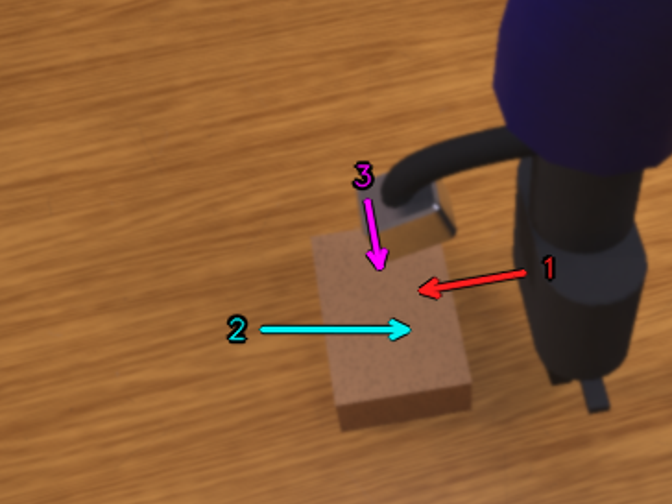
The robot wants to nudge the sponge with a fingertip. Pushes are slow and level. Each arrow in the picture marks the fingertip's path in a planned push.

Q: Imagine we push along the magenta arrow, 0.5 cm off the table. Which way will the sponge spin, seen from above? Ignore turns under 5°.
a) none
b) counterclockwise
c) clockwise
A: a
